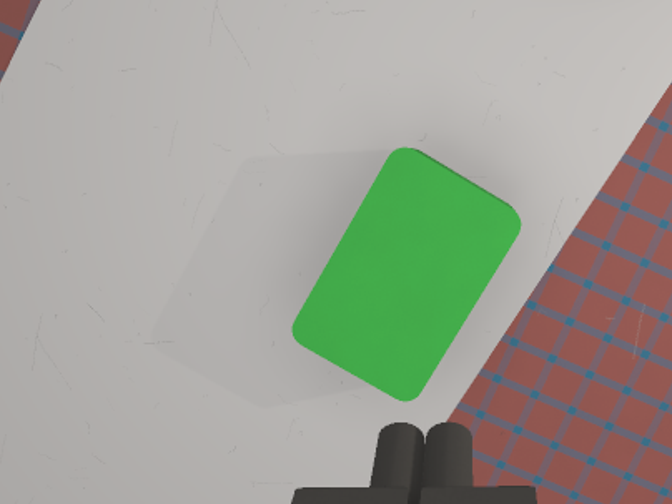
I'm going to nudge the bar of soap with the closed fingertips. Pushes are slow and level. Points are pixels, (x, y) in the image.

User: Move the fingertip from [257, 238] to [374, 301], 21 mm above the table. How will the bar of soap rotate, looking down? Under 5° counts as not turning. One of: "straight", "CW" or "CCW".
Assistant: CCW
